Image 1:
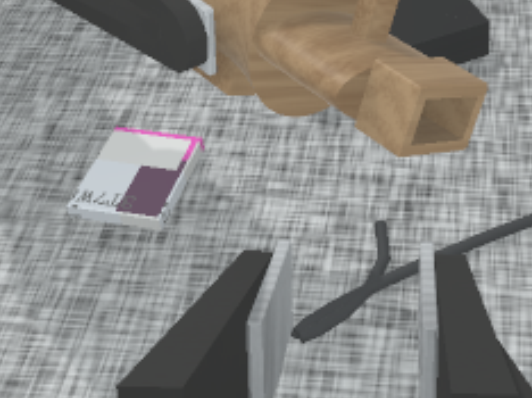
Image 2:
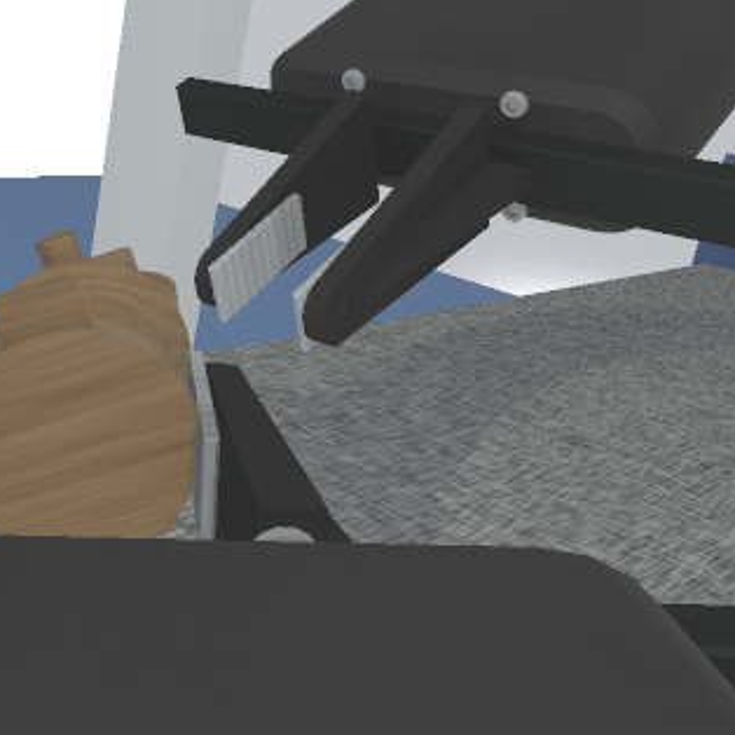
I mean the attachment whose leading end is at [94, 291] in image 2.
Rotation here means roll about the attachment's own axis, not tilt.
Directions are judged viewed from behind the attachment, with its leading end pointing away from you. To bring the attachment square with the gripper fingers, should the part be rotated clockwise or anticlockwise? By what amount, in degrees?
19° clockwise
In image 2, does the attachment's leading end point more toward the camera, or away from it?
away
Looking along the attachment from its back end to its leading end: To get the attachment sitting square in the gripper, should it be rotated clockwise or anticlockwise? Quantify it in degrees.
19° clockwise
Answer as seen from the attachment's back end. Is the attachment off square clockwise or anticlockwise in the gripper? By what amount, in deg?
19° anticlockwise
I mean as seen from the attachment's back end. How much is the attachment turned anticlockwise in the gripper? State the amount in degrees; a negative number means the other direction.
19
